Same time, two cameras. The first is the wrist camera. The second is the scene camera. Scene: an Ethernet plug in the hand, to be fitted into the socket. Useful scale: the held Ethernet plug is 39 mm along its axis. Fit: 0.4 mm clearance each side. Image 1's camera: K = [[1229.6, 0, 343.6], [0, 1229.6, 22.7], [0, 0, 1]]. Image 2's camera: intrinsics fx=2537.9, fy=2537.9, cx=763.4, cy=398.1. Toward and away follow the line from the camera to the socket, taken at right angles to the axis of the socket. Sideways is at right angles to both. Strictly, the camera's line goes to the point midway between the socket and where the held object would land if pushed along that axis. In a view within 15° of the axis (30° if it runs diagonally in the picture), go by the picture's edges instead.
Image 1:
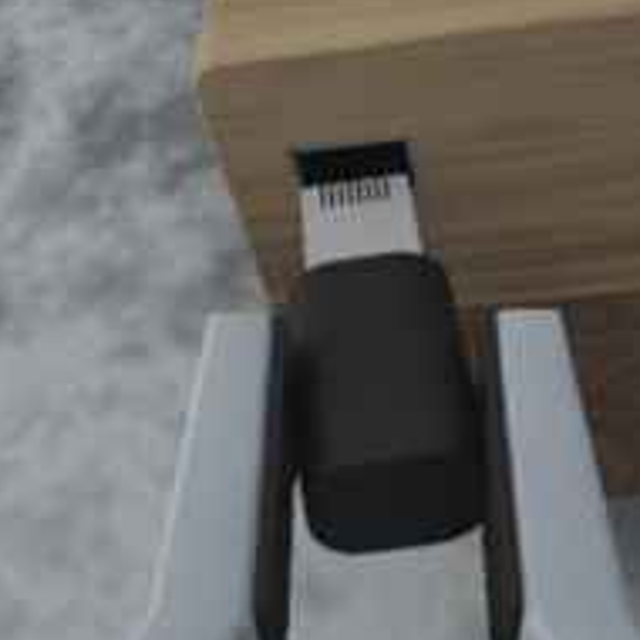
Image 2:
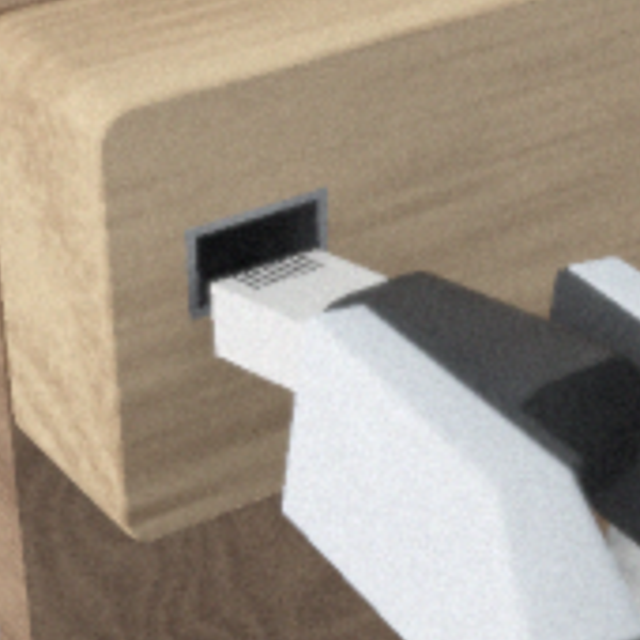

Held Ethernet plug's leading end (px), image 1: (356, 204)
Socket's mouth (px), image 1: (354, 168)
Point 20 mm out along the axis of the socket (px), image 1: (353, 320)
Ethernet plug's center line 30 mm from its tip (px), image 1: (385, 416)
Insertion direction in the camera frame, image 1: [0.01, -0.64, 0.76]
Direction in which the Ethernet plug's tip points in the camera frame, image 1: [-0.08, -0.51, 0.86]
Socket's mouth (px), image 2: (258, 253)
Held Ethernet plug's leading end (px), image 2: (265, 300)
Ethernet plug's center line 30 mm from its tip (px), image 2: (496, 401)
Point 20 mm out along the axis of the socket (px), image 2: (387, 356)
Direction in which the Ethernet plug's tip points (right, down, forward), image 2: [-0.74, -0.30, 0.60]
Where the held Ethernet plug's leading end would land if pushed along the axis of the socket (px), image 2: (255, 292)
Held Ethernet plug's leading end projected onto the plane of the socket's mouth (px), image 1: (356, 192)

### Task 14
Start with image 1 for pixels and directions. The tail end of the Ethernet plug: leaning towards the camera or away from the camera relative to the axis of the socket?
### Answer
Towards

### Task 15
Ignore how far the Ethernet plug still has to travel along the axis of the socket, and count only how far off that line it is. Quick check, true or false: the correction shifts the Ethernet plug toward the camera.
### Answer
True

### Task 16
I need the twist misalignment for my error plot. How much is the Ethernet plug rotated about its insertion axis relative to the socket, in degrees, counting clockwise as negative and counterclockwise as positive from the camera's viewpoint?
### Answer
-4°

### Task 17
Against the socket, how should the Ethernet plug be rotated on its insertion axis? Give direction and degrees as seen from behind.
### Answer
Anticlockwise 4°

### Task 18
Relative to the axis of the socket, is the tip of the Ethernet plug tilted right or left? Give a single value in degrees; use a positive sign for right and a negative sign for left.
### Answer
-5

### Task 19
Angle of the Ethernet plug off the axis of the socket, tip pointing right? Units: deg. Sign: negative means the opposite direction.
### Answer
-5
